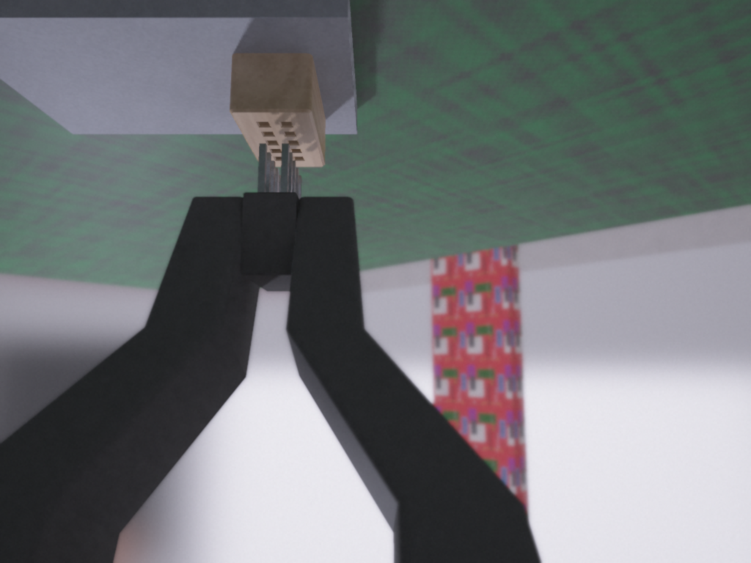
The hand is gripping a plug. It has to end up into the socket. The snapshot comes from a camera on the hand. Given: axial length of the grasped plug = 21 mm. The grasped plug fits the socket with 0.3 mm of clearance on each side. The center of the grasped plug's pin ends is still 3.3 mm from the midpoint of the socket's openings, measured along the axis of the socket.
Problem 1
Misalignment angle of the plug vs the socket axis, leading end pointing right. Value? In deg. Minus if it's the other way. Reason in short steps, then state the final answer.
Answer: Leading end at (282, 161)
20 mm back along its center line: (278, 278)
If it were straight, that would be at (278, 278)
The difference has a component of 0.0 px left
At about 6.22 px/mm, that's 0.0 / 6.22 = 0.0 mm
Its back end leans asin(0.0 / 20) = 0° that way
Answer: 0

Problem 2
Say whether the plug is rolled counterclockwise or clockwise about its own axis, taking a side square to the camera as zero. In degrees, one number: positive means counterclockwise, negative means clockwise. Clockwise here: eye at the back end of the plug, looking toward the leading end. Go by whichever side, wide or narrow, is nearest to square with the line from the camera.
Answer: 10
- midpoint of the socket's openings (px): (282, 142)
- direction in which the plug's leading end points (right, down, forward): [0.00, -0.99, 0.16]
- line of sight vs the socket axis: 67°
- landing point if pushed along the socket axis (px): (282, 143)
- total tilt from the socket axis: 0°
